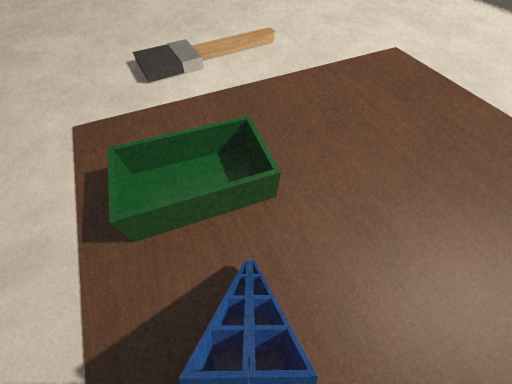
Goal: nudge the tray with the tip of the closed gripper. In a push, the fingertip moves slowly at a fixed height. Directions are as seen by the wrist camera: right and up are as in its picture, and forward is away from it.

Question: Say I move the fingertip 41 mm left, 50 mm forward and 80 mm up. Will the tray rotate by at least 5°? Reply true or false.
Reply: true

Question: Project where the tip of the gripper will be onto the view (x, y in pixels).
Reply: (203, 155)

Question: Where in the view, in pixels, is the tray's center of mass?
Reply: (197, 176)
